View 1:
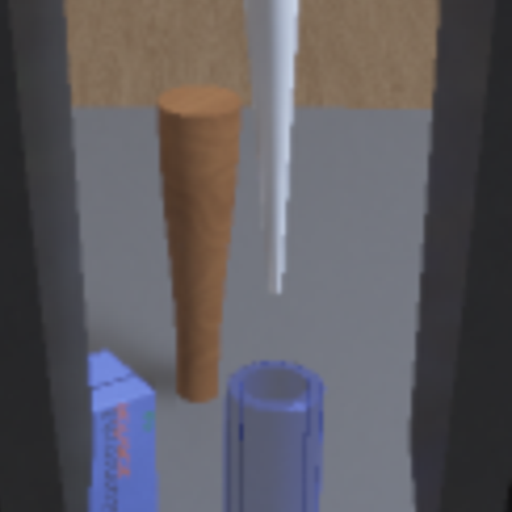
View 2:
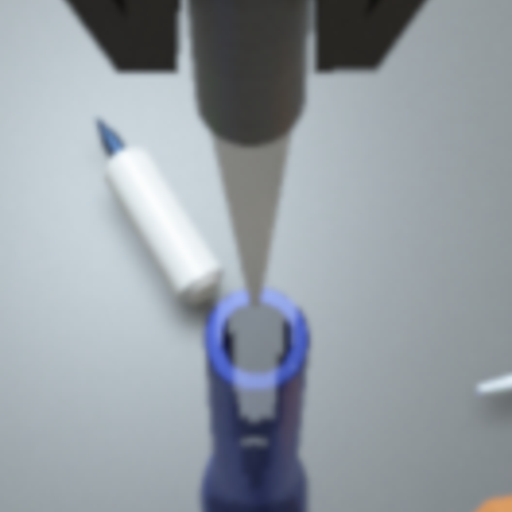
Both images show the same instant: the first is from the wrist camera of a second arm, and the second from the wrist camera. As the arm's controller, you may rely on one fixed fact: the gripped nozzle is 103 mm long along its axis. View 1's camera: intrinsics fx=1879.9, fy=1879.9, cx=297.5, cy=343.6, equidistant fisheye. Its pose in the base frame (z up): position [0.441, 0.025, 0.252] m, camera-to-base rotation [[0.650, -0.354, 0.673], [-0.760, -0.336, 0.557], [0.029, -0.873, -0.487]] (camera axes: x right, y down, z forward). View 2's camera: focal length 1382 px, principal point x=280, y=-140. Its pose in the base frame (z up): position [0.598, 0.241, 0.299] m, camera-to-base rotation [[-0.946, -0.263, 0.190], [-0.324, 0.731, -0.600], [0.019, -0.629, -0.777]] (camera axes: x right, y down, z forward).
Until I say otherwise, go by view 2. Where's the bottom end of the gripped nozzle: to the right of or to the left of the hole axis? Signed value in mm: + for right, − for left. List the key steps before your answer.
Tip at x=254, y=298, hole at x=257, y=337
Gap along the axis ≈ 14.9 mm
Pushed straight in, it lands at x=254, y=341
Its miss has a component of 2.6 px left
Scale that way ≈ 7.45 px/mm
Offset = 2.6 / 7.45 = 0.3 mm
Final answer: -0.3

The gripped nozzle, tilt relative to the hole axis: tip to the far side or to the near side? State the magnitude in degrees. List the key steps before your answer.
Tip at x=254, y=298
50 mm back along its center line: x=251, y=123
If it were straight, that would be at x=256, y=102
The difference has a component of 20.5 px to the near side
At about 9.19 px/mm, that's 20.5 / 9.19 = 2.2 mm
Its back end leans asin(2.2 / 50) = 3° that way, so its tip points to the far side
Final answer: 3° to the far side

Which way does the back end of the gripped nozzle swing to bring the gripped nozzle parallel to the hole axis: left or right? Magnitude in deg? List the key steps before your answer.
Tip at x=254, y=298
50 mm back along its center line: x=251, y=123
If it were straight, that would be at x=256, y=102
The difference has a component of 5.5 px left
At about 10.3 px/mm, that's 5.5 / 10.3 = 0.5 mm
Its back end leans asin(0.5 / 50) = 1° that way, so its tip points right
Final answer: 1° right
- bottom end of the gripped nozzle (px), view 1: x=275, y=291
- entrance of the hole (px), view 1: x=275, y=384
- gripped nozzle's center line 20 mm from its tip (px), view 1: x=272, y=159
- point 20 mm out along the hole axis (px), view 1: x=278, y=260
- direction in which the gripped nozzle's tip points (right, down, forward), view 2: [-0.01, 0.59, 0.80]
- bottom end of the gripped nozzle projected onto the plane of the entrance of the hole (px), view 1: x=272, y=382
